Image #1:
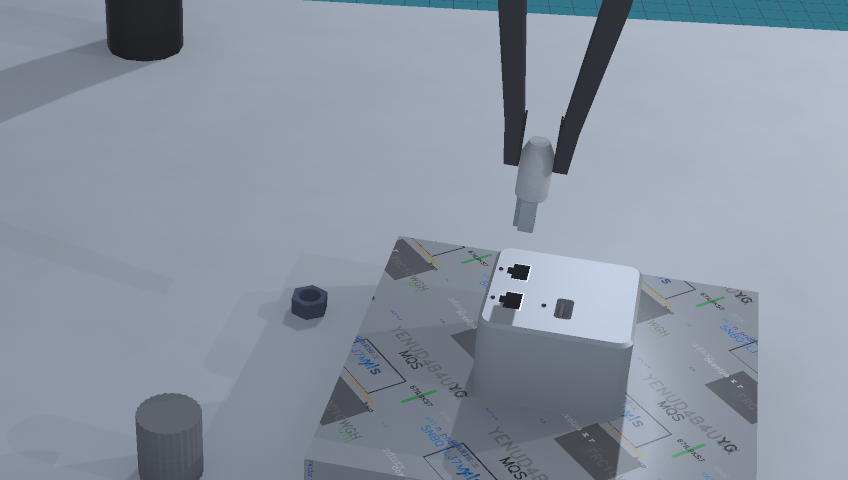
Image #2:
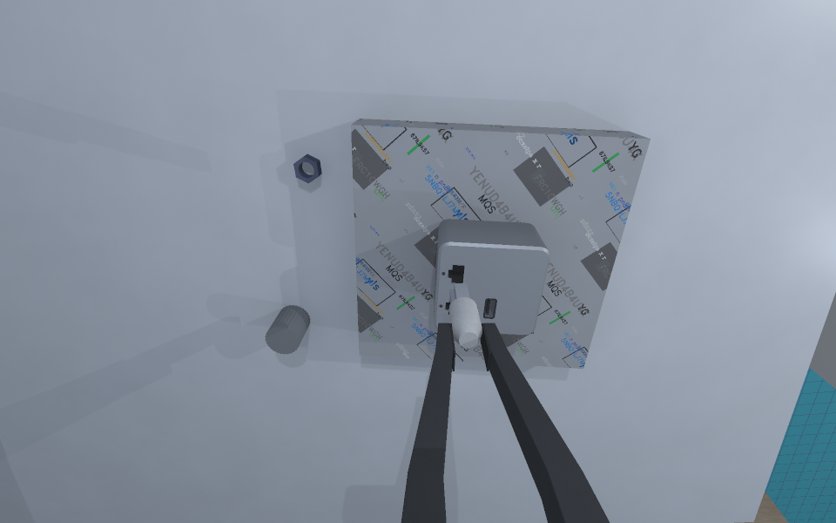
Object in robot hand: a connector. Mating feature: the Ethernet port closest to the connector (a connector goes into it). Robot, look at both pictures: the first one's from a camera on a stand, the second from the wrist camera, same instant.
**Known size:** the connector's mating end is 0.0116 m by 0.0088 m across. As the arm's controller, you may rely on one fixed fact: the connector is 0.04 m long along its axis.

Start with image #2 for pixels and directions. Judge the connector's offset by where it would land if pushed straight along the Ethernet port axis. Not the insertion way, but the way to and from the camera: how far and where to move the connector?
1.0 mm farther from the camera
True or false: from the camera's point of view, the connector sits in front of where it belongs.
True
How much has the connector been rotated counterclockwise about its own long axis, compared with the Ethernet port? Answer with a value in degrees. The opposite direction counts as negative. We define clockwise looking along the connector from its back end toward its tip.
2
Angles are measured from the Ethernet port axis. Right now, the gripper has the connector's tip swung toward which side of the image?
Left
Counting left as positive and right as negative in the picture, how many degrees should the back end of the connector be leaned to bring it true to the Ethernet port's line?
3°
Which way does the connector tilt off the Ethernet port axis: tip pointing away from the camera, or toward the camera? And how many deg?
0°
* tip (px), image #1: (526, 225)
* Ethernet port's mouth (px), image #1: (520, 272)
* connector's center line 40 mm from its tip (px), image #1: (540, 141)
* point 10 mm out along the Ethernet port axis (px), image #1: (522, 252)
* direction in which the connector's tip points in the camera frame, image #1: [-0.10, 0.84, 0.53]
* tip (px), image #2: (460, 293)
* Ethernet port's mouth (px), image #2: (457, 274)
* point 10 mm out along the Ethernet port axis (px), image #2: (458, 282)
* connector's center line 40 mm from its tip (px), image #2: (468, 340)
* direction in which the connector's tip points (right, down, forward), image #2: [0.00, -0.45, 0.89]
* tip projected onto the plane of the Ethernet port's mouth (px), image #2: (458, 272)
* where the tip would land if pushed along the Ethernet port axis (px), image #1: (521, 270)
